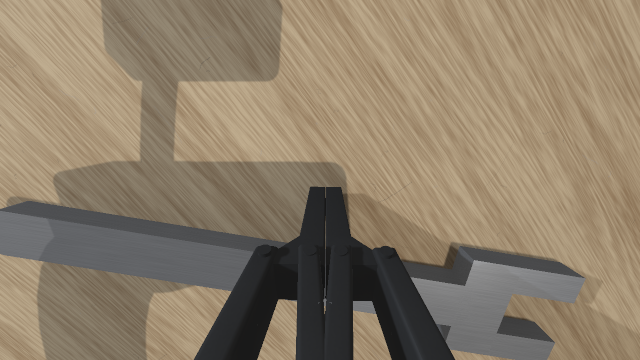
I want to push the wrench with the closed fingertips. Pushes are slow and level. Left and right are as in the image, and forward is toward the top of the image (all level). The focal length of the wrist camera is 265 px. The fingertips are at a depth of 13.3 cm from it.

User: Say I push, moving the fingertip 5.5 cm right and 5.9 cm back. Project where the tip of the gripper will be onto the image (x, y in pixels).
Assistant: (424, 304)

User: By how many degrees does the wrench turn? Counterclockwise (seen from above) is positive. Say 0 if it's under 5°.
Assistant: -10
